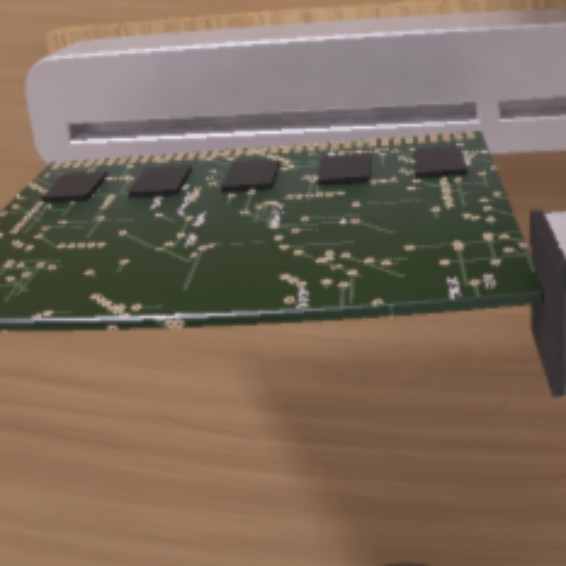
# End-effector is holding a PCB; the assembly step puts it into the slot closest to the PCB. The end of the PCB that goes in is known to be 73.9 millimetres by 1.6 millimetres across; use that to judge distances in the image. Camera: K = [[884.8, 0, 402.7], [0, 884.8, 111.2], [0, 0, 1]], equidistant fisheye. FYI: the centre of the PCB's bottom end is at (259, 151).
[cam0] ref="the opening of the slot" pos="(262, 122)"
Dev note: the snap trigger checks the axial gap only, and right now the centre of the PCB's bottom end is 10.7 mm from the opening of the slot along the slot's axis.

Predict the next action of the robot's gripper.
Swing the PCB's back end 5 deg left, pivoting on its leading end. Shift the PCB 2 mm left and 2 mm up in the image. Then guide it straight in.
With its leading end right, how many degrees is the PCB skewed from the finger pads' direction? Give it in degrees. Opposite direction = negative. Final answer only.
0
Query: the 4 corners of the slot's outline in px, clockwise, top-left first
(67, 124), (476, 102), (477, 120), (70, 141)
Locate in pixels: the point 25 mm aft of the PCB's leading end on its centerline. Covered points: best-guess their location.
(236, 207)
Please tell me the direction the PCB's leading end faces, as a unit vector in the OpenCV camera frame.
[-0.03, -0.27, 0.96]
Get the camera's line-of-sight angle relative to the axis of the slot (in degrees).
20
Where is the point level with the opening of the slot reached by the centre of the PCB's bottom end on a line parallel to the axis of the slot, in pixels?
(271, 133)
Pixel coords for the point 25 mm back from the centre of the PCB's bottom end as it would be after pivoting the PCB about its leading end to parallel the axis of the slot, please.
(222, 206)
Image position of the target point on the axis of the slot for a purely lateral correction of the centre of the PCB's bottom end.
(249, 140)
